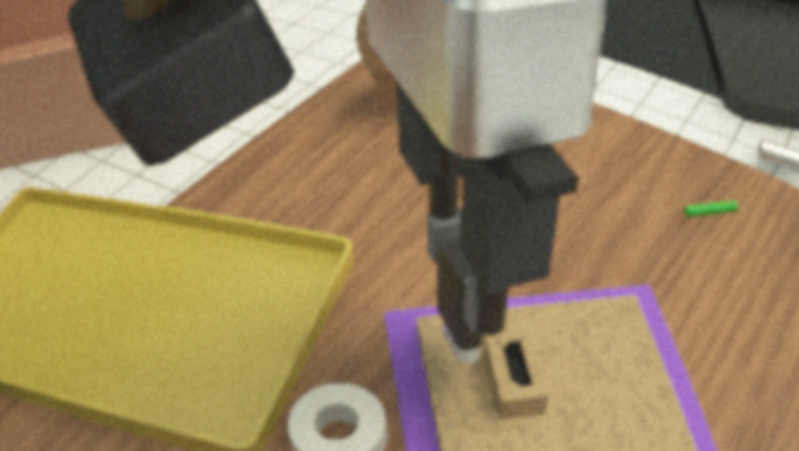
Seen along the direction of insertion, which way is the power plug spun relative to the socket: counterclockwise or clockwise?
It's spun counterclockwise.
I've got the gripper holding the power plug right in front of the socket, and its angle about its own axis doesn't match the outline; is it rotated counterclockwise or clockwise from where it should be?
It's rotated 12.6° counterclockwise from where it should be.
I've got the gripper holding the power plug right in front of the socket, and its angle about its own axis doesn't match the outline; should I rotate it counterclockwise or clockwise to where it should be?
Rotate it 12.6° clockwise.
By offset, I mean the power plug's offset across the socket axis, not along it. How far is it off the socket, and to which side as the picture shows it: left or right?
22.8 mm to the left
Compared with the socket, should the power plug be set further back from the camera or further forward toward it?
Further forward
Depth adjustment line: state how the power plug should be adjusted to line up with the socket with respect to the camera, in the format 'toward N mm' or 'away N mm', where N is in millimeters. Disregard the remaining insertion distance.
toward 6.5 mm
